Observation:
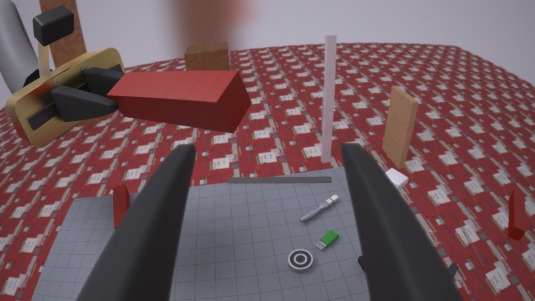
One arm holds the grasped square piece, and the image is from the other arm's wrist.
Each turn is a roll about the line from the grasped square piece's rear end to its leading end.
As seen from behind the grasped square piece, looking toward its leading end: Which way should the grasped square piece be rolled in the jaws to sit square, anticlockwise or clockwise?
anticlockwise
